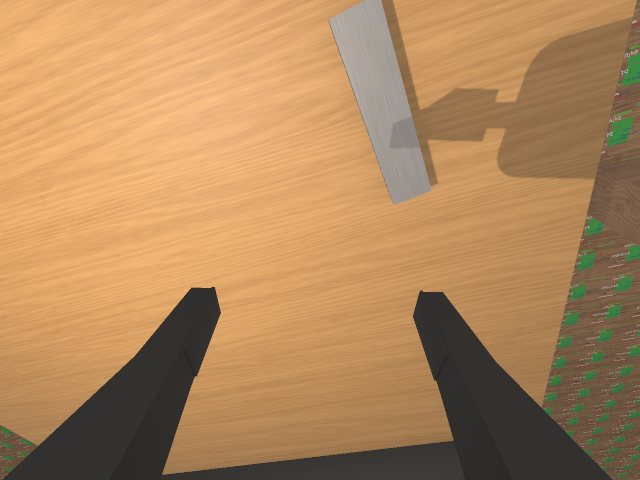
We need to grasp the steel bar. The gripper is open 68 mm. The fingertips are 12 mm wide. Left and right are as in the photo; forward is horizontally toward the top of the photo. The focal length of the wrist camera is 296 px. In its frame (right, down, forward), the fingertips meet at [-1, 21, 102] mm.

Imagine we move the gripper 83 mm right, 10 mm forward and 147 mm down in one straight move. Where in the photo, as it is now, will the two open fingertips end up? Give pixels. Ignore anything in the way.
[386, 147] and [478, 149]

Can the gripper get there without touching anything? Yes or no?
Yes

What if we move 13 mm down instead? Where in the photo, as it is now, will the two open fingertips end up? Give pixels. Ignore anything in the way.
[228, 275] and [407, 279]

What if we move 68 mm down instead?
[255, 208] and [382, 211]

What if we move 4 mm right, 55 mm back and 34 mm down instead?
[263, 327] and [388, 329]

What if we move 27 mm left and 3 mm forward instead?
[136, 294] and [336, 297]
